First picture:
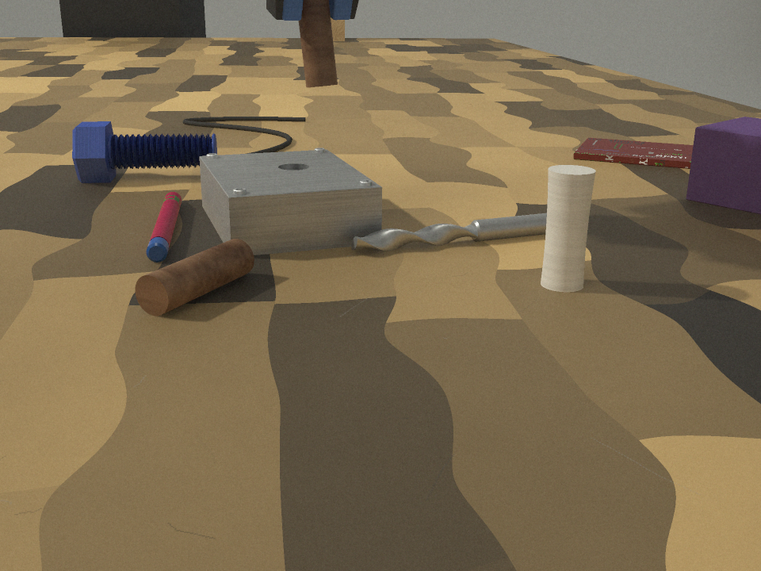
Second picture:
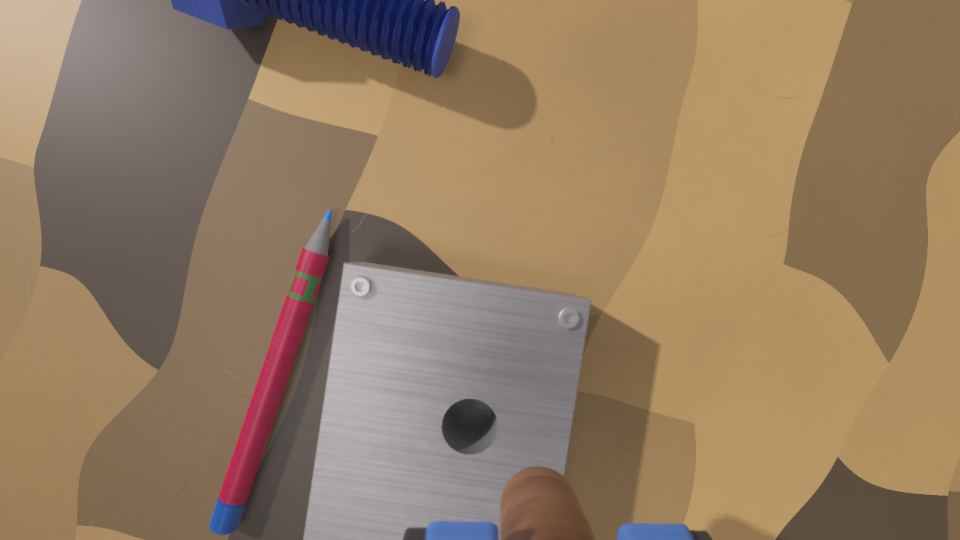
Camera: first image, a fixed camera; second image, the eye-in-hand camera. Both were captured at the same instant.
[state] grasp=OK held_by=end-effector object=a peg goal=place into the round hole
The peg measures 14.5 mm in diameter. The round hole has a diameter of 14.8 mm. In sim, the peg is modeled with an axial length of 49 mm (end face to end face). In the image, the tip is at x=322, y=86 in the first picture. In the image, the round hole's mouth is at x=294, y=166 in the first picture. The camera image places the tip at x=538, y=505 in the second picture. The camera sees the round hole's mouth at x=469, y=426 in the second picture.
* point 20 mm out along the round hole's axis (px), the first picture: x=293, y=123
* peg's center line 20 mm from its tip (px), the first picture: x=316, y=40
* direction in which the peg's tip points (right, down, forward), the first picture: [0.10, 0.97, 0.24]
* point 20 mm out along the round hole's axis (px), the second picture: x=469, y=455
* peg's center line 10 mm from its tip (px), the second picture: x=542, y=525
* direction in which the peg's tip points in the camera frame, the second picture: [0.04, 0.12, 0.99]
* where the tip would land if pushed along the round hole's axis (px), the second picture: x=520, y=438
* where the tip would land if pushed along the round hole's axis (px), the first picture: x=322, y=165
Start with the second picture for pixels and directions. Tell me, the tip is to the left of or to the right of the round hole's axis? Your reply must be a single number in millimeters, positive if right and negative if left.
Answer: 13
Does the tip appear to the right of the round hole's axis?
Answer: yes
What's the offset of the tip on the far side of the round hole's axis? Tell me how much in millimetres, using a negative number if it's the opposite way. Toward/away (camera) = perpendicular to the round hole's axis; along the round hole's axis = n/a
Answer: 5
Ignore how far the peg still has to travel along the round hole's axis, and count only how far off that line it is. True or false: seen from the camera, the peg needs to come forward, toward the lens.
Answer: True
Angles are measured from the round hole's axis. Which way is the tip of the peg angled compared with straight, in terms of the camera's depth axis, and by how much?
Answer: Away from the camera, 8°
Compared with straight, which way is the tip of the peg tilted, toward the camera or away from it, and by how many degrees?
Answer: Away from the camera, 8°
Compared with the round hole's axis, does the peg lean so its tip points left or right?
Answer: right
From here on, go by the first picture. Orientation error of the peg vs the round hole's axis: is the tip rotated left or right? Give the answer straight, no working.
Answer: right
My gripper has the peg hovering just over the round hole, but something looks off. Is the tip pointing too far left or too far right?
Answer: Too far right.
